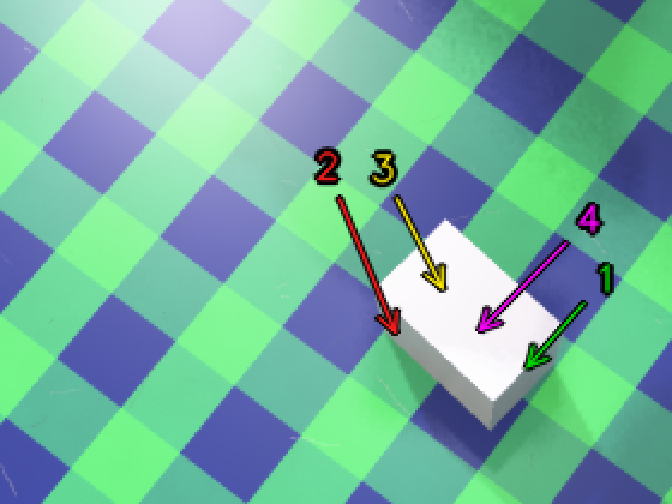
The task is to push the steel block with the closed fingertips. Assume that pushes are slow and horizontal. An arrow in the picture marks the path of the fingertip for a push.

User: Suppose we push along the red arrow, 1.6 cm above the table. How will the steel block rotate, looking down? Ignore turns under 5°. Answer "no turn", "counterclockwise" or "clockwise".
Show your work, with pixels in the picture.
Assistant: The push goes from [339, 198] to [395, 331].
In the picture, it goes mostly down.
The center of mass is at [469, 329].
The push's line passes left of the center of mass.
Pushing down, left of the center of mass, turns it counterclockwise.
Answer: counterclockwise
